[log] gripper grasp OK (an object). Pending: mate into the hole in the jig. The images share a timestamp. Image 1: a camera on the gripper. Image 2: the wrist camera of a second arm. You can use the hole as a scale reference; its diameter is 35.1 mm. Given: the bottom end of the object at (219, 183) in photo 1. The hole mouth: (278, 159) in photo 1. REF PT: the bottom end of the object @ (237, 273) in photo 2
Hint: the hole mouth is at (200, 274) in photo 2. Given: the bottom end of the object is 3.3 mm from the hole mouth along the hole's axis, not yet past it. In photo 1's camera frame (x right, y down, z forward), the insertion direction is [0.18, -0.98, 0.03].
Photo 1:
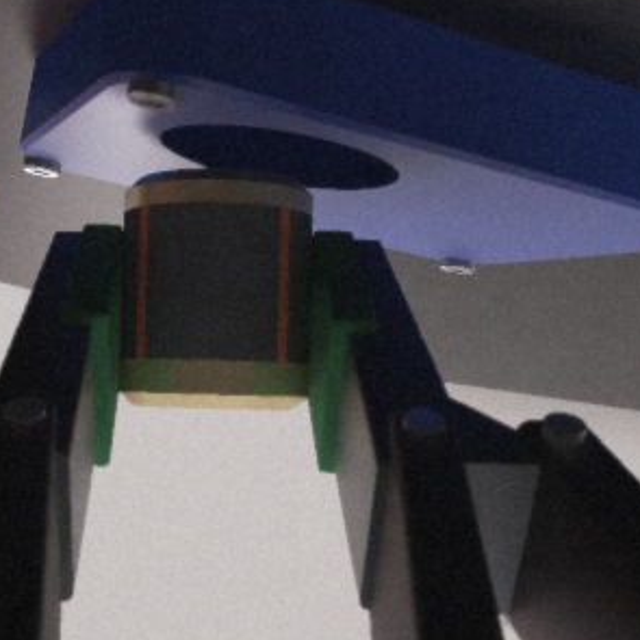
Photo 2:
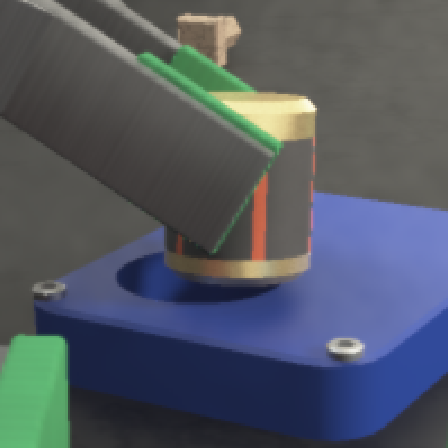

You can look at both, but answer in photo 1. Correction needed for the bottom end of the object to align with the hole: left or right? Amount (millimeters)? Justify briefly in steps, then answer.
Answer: Leading end at (219, 183), hole at (278, 159)
Gap along the axis ≈ 3.3 mm
Pushed straight in, it lands at (222, 162)
Its miss has a component of 53.9 px left
Scale that way ≈ 6.72 px/mm
Offset = 53.9 / 6.72 = 8.0 mm
Answer: right, 8.0 mm
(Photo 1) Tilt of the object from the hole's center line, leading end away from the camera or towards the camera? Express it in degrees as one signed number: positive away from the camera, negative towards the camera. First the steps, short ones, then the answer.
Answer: If it were straight, the object would be seen about 79° from end-on
It's seen about 80° from end-on
Its rear end leans 80 - 79 = 1° away from the camera, so its leading end points towards the camera
Answer: -1
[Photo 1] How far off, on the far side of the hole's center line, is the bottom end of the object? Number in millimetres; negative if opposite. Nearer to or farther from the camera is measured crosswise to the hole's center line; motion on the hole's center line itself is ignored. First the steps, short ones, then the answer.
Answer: Photo 1: leading end at (219, 183), hole at (278, 159)
Photo 2: leading end at (237, 273), hole at (200, 274)
Let g be the gap along the axis, d the offset away from photo 1's camera, and s the offset to the right in photo 1
s ≈ -8.0 mm
In photo 1 it looks 5.1 mm out along the axis: 0.98 g + 0.22 d + 0.01 s = 5.1
In photo 2 it looks 7.2 mm across the axis (right is positive): 0.98 d + 0.18 s = 7.2
Solving: g = 3.3 mm, d = 8.8 mm
Answer: 8.8
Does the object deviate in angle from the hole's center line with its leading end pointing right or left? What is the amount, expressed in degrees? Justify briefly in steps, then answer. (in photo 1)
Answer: Leading end at (219, 183)
30 mm back along its center line: (213, 379)
If it were straight, that would be at (184, 376)
The difference has a component of 29.2 px right
At about 6.58 px/mm, that's 29.2 / 6.58 = 4.4 mm
Its rear end leans asin(4.4 / 30) = 8° that way, so its leading end points left
Answer: left, 8°
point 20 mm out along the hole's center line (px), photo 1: (254, 294)
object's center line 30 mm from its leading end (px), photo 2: (240, 119)
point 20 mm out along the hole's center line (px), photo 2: (198, 179)
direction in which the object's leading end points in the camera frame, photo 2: [-0.02, 0.94, 0.33]
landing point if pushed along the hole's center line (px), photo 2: (237, 289)
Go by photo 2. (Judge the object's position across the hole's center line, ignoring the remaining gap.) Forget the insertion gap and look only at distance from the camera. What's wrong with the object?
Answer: Too close to the camera.
